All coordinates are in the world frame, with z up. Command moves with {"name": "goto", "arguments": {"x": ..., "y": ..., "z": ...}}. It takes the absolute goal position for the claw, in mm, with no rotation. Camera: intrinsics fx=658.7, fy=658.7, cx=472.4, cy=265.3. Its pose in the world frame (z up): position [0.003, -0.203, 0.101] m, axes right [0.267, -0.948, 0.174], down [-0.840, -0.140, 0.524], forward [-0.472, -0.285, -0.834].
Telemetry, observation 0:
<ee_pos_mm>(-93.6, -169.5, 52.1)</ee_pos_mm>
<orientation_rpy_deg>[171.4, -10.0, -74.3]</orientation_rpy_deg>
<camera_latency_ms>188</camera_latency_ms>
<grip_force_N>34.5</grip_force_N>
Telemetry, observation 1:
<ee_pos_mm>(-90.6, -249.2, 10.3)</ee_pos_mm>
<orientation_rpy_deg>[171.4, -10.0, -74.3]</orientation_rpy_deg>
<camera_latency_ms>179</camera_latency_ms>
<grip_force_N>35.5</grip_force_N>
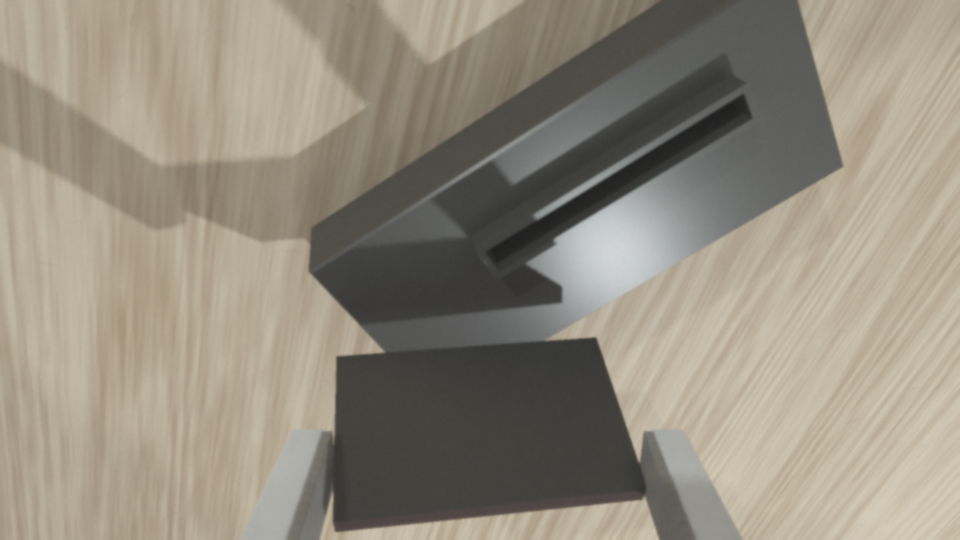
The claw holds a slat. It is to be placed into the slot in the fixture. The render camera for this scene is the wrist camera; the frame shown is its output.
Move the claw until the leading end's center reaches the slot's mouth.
{"name": "goto", "arguments": {"x": -45.2, "y": -270.5, "z": 6.8}}

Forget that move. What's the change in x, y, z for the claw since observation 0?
(3.0, -79.7, -41.8)

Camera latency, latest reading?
179 ms

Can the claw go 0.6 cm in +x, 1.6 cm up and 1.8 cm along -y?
{"name": "goto", "arguments": {"x": -84.6, "y": -267.2, "z": 26.3}}
